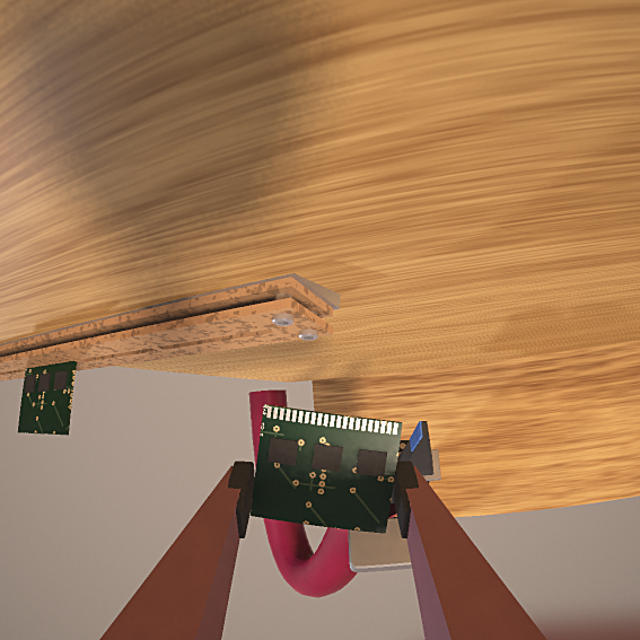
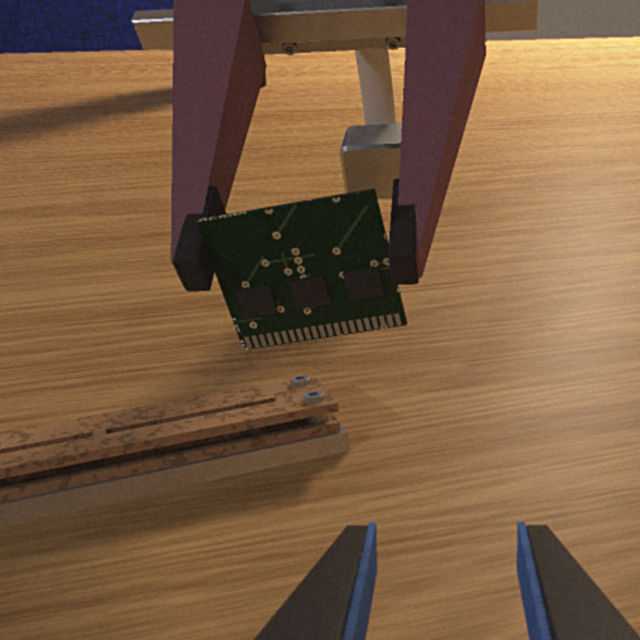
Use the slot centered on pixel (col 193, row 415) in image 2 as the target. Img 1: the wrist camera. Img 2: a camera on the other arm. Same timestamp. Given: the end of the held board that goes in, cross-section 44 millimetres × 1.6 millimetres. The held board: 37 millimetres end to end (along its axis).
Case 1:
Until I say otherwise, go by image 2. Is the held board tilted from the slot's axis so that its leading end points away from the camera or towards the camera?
Away
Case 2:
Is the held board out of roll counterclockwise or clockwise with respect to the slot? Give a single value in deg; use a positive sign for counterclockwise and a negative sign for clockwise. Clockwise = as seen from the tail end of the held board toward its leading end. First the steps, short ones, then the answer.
Across its leading end, its midline runs from (245, 349) to (406, 324)
Matched to the slot, that would run from (245, 367) to (400, 307)
So it's rolled about 26° clockwise
=> -26
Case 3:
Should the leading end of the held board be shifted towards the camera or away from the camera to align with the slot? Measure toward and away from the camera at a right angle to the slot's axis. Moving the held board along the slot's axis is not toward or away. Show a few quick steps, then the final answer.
Image 2: leading end at (324, 336), slot at (193, 415)
Image 1: leading end at (333, 413), slot at (211, 340)
Let g be the gap along the axis, d the offset away from image 2's camera, and s the offset to the right in image 2
s ≈ 36.7 mm
In image 2 it looks 14.7 mm out along the axis: 0.93 g + 0.36 d - 0.03 s = 14.7
In image 1 it looks 20.1 mm out along the axis: 0.96 g - 0.25 d - 0.15 s = 20.1
Solving: g = 22.8 mm, d = -15.0 mm
=> Away
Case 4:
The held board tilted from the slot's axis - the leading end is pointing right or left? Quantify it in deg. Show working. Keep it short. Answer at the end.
Leading end at (324, 336)
30 mm back along its center line: (292, 231)
If it were straight, that would be at (313, 221)
The difference has a component of 23.4 px left
At about 4.11 px/mm, that's 23.4 / 4.11 = 5.7 mm
Its tail end leans asin(5.7 / 30) = 11° that way, so its leading end points right
=> Right, 11°
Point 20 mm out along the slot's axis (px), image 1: (207, 401)
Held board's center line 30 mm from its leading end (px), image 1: (320, 505)
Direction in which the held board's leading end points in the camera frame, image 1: [0.13, -0.99, 0.10]
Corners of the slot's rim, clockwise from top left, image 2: (105, 429), (274, 397), (276, 401), (106, 433)
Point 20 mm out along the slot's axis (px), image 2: (183, 346)
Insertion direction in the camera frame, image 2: [0.05, 0.94, 0.33]
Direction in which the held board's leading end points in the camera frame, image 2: [0.19, 0.83, 0.53]
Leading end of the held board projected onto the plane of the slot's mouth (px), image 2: (332, 417)
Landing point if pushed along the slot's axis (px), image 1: (333, 344)
